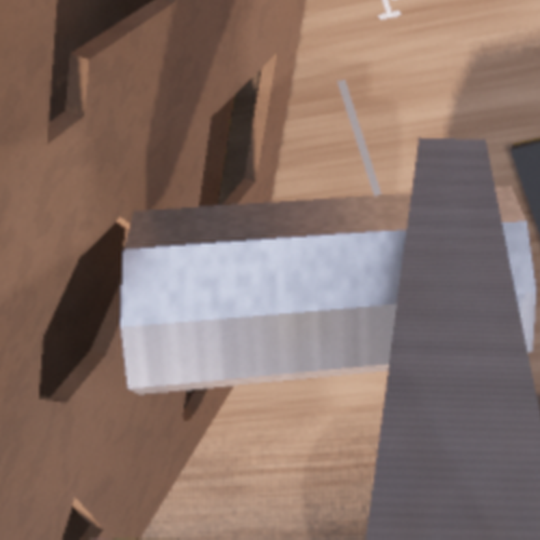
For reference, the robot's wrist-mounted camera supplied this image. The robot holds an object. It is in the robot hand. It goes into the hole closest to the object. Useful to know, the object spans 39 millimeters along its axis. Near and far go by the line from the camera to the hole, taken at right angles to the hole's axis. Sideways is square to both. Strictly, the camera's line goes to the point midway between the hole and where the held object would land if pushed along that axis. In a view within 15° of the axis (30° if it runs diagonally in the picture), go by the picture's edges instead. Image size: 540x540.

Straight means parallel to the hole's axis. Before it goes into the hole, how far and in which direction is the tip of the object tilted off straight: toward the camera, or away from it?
9° toward the camera

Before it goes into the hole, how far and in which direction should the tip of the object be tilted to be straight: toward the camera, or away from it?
9° away from the camera

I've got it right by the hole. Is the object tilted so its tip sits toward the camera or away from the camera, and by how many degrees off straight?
Tip toward the camera, 9°

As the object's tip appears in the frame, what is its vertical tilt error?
Tip tilted down

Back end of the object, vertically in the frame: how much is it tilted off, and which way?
23°, up

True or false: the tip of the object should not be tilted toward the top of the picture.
False

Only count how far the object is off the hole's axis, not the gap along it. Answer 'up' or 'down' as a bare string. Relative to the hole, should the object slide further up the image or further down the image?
down

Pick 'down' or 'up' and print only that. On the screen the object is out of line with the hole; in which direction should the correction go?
down

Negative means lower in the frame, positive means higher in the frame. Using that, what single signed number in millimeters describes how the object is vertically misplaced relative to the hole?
+2.0 mm
